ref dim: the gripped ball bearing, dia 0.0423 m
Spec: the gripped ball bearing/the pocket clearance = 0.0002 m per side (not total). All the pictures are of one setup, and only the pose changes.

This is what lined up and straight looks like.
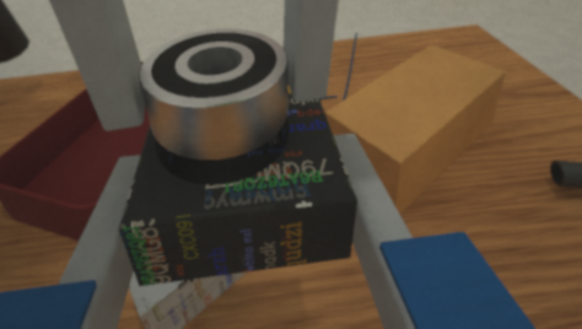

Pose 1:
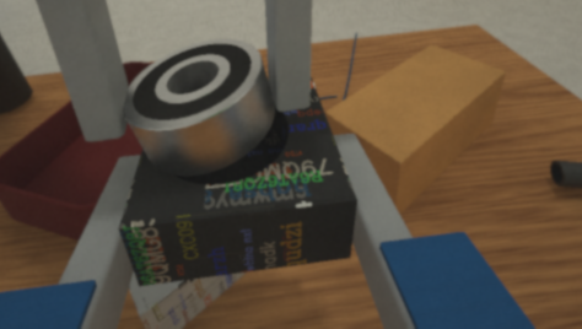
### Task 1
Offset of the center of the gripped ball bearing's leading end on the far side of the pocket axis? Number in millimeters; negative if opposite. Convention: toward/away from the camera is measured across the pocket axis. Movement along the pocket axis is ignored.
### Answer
0.9
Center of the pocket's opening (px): (223, 130)

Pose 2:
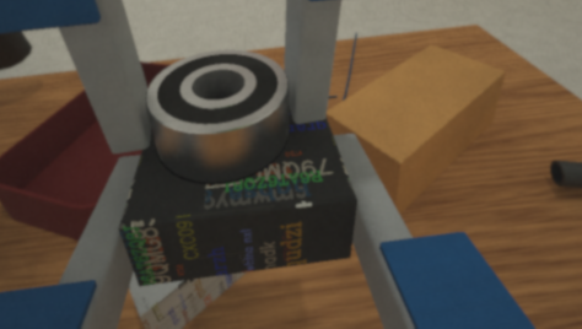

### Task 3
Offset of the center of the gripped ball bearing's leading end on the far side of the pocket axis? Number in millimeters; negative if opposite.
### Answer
-0.1
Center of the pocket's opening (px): (223, 130)

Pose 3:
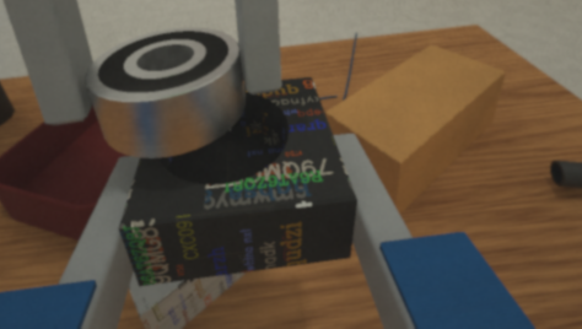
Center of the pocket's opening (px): (223, 130)

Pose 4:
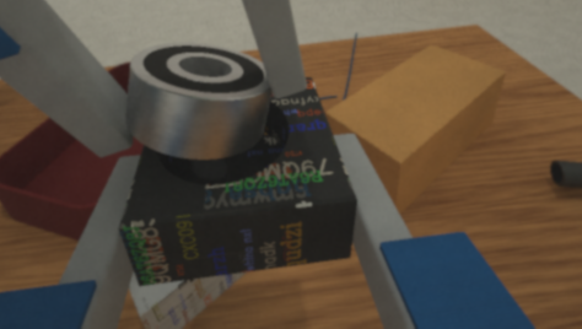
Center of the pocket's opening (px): (223, 130)

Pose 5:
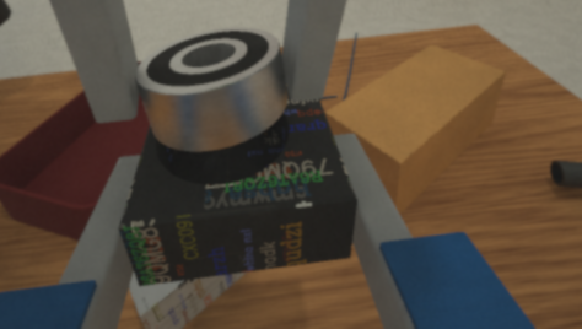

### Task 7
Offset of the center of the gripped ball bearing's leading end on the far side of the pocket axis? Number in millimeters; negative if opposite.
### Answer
0.0
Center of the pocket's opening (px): (223, 130)

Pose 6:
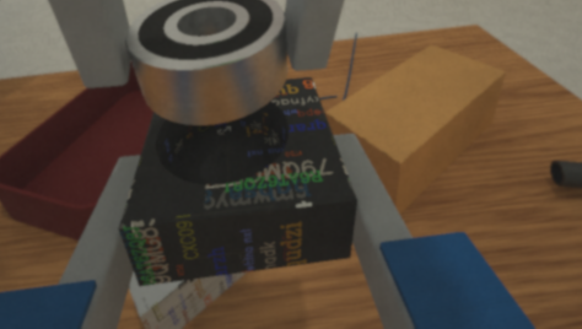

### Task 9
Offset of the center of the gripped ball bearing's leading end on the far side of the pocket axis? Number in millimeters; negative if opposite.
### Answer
0.0
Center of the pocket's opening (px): (223, 130)

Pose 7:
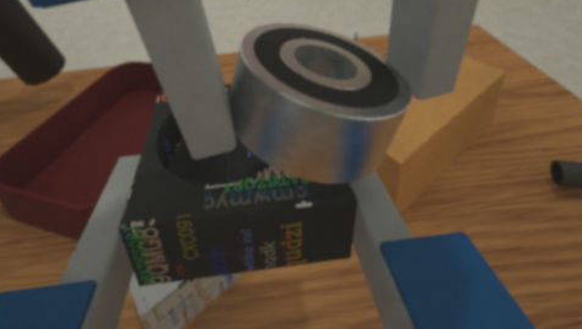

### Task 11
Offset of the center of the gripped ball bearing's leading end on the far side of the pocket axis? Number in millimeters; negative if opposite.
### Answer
-17.0
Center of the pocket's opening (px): (223, 130)
